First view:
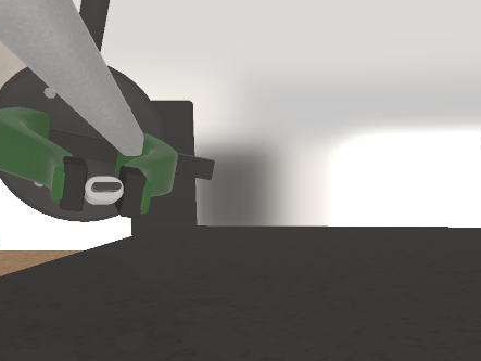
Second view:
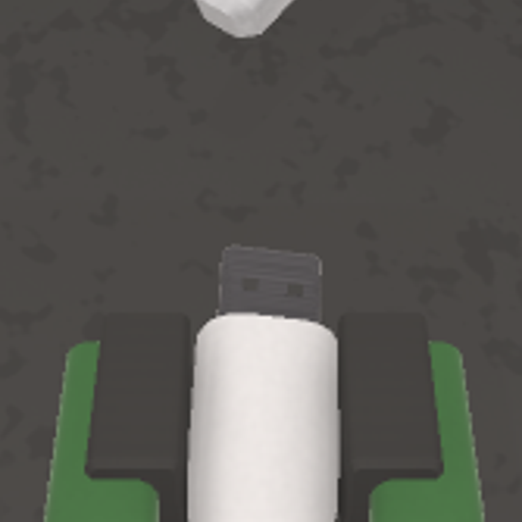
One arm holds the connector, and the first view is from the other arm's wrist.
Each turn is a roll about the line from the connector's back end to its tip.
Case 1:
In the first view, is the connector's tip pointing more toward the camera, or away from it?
toward

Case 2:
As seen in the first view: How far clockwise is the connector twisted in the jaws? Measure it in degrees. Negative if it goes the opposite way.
-9
